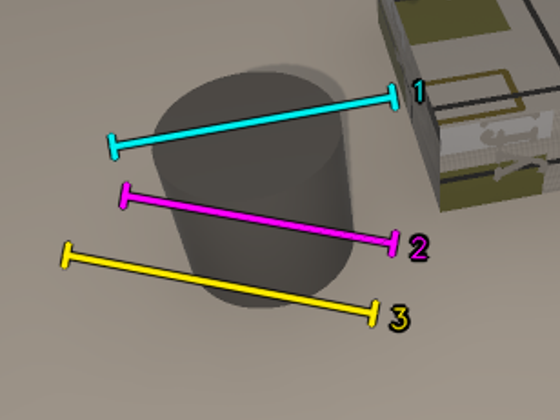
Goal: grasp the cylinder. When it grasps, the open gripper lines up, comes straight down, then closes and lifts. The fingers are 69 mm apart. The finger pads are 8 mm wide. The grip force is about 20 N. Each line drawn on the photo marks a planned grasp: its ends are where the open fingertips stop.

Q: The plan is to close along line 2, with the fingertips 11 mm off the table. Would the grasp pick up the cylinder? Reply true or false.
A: true
